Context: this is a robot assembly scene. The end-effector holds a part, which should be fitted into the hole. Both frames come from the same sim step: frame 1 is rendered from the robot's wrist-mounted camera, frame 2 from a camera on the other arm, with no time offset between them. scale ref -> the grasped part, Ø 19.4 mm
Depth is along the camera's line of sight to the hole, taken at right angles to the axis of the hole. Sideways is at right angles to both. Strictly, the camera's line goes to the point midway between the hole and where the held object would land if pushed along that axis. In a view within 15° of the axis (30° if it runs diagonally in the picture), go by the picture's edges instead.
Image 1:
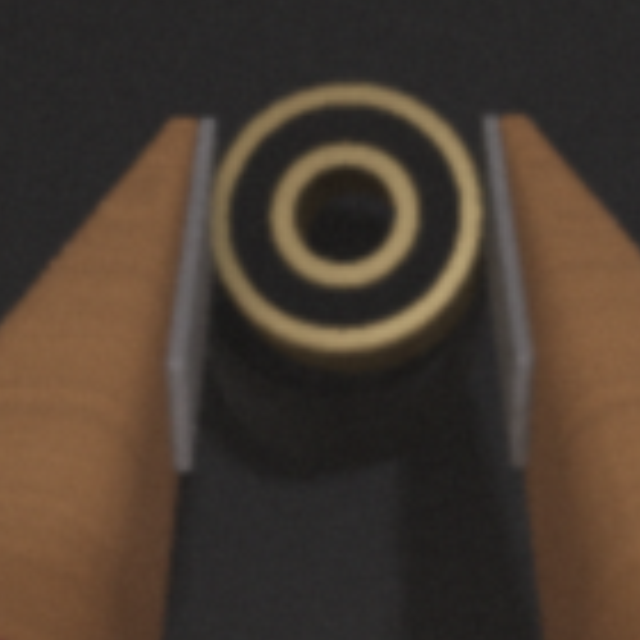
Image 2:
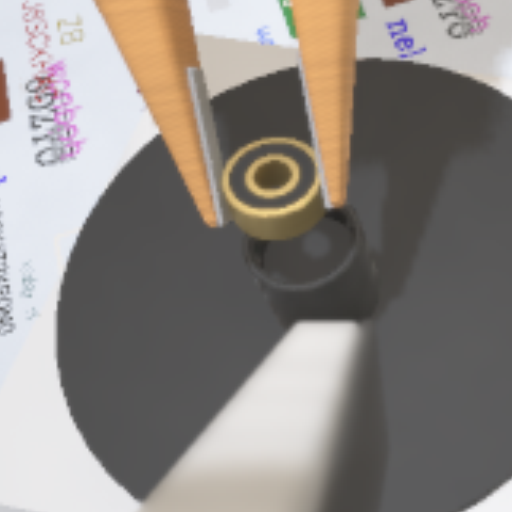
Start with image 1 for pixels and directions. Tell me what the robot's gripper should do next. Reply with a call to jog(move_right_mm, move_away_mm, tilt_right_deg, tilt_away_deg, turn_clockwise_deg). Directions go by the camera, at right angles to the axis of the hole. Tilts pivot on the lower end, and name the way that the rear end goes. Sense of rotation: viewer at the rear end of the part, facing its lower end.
jog(-1.6, 2.2, 4, 2, 0)
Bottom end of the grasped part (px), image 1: (355, 241)
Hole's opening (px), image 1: (336, 260)
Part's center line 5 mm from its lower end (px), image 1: (348, 224)
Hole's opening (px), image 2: (302, 237)
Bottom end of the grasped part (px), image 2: (279, 200)
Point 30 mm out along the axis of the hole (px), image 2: (264, 152)
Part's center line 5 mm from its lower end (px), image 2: (275, 184)
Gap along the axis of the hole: 11.7 mm
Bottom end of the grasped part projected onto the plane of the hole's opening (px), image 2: (293, 230)
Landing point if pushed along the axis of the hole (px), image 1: (358, 284)
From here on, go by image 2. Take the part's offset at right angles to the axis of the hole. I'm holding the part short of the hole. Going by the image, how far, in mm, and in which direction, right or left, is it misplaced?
1.0 mm, left
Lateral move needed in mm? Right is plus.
1.0 mm
